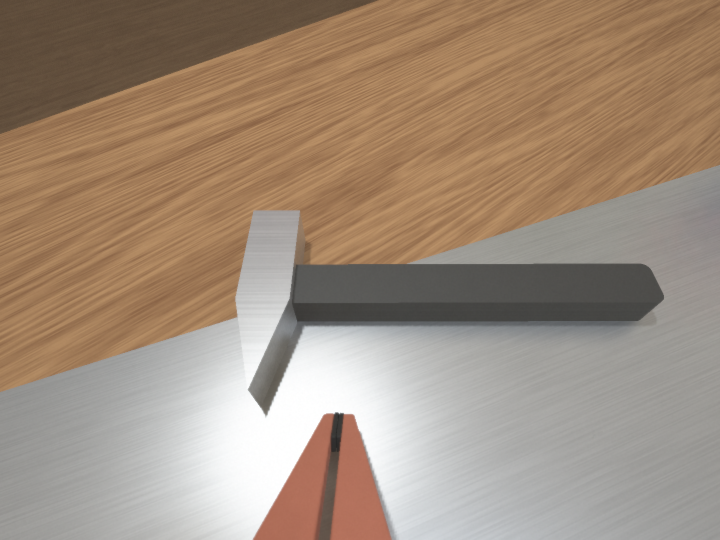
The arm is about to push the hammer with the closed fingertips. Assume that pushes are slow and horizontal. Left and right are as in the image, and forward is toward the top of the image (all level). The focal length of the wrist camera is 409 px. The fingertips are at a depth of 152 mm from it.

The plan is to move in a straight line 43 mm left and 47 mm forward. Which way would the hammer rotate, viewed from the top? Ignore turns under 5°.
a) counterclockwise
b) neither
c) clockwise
c

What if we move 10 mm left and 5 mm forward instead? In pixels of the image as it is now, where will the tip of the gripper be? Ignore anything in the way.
(312, 406)

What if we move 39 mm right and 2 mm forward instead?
(442, 413)

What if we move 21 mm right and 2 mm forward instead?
(395, 412)
